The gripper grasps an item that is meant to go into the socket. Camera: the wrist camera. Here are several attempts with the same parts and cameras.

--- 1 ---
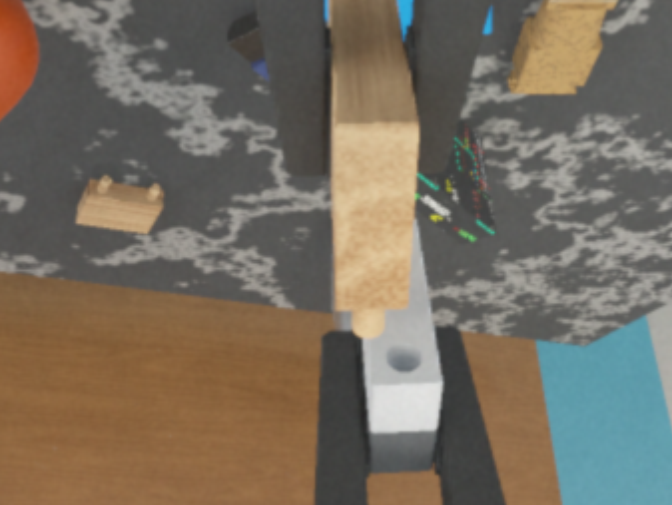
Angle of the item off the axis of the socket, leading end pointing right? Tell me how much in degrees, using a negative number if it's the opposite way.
0
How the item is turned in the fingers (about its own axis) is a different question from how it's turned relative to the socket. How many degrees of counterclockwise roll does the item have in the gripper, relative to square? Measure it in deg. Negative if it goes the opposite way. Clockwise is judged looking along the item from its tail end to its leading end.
0
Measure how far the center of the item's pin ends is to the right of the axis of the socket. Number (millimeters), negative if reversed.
-5.5
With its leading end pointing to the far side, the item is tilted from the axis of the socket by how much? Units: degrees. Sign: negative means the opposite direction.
-3
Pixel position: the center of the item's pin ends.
(363, 269)

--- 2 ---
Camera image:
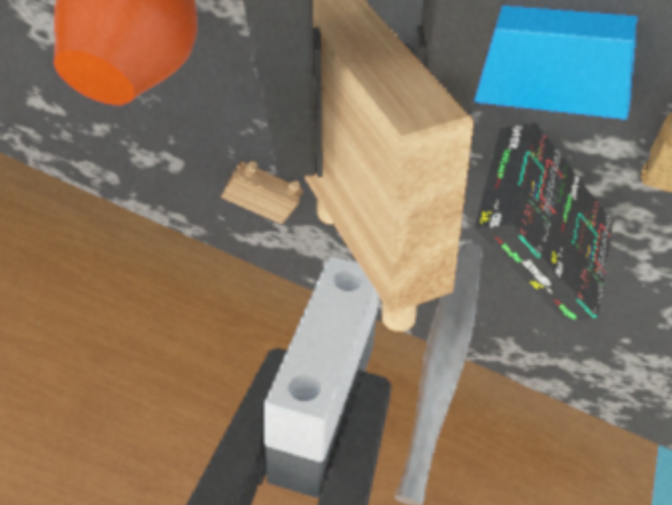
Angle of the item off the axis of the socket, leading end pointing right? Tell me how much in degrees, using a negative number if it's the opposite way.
2
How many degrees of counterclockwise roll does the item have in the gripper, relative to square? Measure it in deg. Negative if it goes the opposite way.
22
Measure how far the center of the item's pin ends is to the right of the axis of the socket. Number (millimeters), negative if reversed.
5.4
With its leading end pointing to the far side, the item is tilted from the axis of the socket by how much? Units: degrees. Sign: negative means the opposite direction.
1
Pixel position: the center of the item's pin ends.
(363, 265)

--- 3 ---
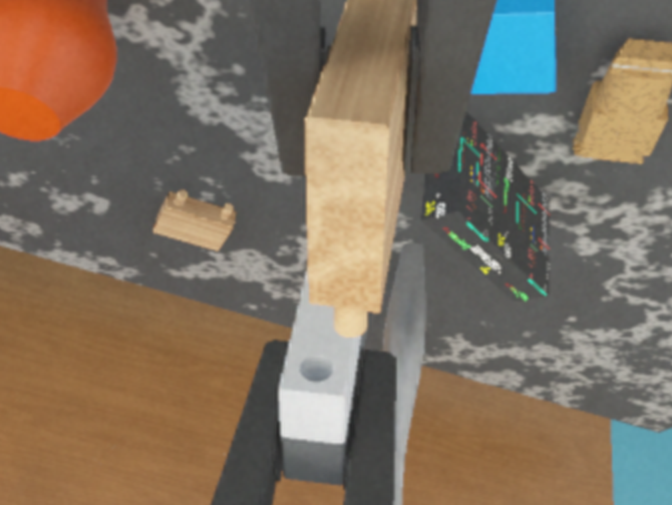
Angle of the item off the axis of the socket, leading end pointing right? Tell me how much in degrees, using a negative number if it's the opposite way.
0
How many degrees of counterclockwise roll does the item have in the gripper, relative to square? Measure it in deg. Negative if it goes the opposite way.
-11
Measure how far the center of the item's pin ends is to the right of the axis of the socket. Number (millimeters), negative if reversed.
5.7
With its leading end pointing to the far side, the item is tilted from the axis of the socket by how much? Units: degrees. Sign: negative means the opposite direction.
0
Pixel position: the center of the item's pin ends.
(362, 269)

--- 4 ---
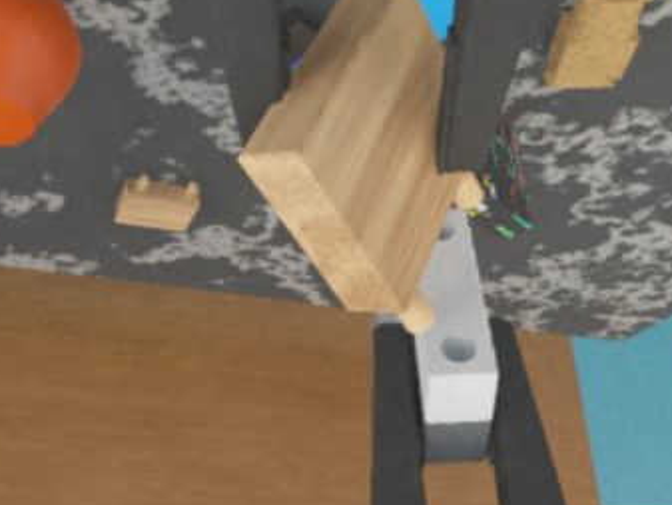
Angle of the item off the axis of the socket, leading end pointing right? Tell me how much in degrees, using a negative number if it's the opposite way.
26
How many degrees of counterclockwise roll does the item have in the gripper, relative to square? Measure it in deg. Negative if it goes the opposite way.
-28
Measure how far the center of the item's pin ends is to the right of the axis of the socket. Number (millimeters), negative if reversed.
-0.4
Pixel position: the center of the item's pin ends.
(447, 258)

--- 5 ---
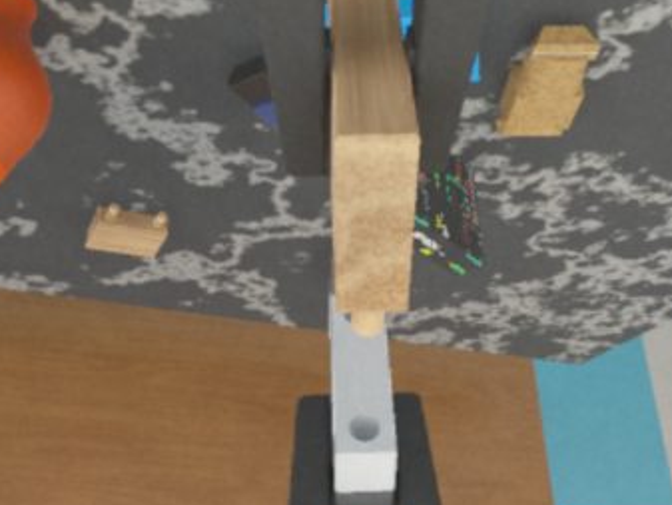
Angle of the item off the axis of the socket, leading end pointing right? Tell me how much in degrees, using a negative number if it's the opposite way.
0
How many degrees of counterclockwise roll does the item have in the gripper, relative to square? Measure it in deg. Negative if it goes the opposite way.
0
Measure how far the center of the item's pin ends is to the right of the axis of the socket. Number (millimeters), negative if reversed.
0.0
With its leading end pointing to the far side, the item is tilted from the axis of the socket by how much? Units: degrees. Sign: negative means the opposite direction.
0
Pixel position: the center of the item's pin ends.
(363, 265)
